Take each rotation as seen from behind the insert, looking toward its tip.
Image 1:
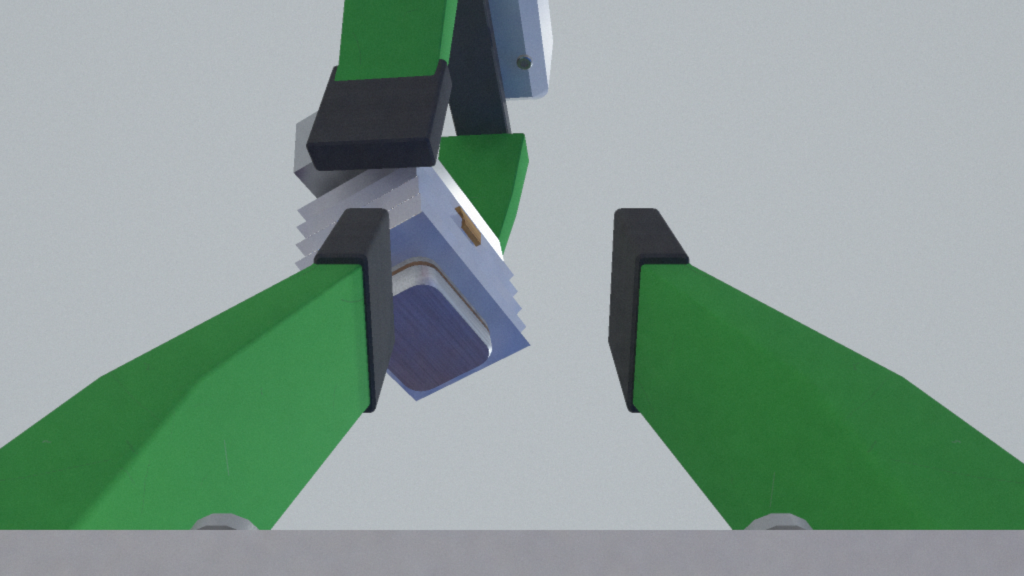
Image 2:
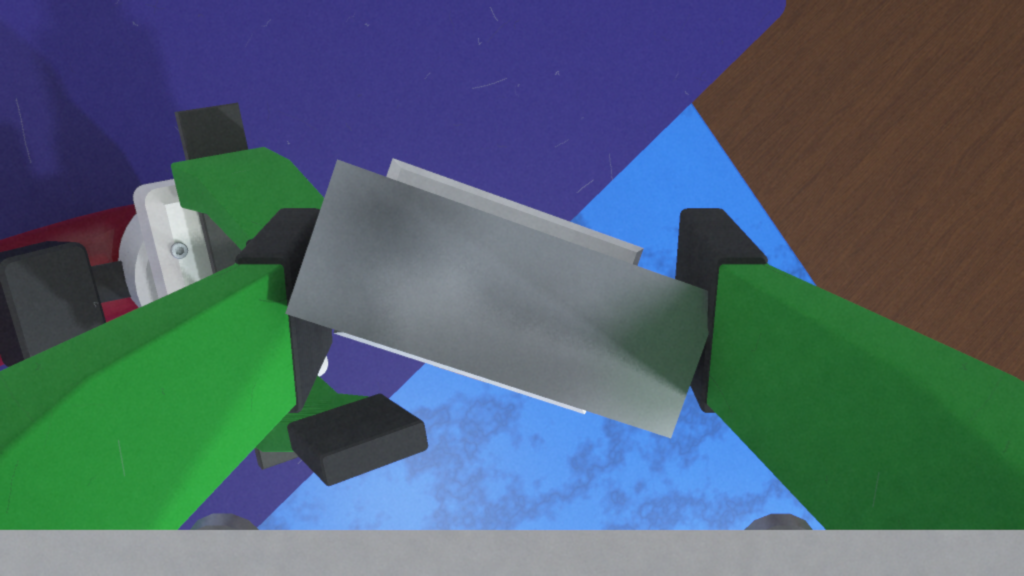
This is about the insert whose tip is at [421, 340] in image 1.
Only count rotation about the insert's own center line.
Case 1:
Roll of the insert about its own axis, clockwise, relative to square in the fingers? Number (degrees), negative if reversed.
19

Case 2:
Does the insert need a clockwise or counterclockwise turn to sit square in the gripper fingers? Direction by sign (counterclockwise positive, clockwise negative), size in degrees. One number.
19
